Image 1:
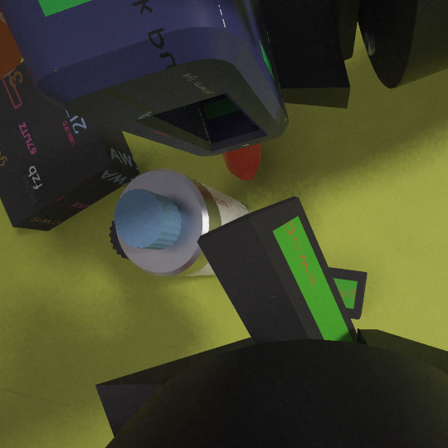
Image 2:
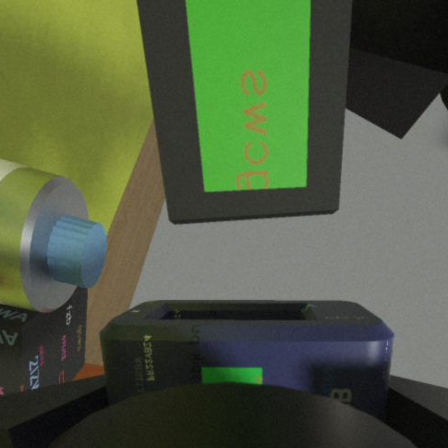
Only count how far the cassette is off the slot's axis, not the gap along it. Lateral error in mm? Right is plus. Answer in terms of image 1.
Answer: 2.6 mm
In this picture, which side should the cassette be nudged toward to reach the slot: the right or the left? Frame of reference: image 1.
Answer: It should be nudged toward the left.
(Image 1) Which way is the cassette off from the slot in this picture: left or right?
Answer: right
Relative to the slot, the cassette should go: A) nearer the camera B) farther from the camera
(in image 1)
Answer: B
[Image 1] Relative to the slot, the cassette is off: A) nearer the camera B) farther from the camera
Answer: A
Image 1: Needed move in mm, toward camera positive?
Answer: -5.1 mm
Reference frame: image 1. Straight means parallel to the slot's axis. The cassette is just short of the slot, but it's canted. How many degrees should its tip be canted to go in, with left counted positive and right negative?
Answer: -10°
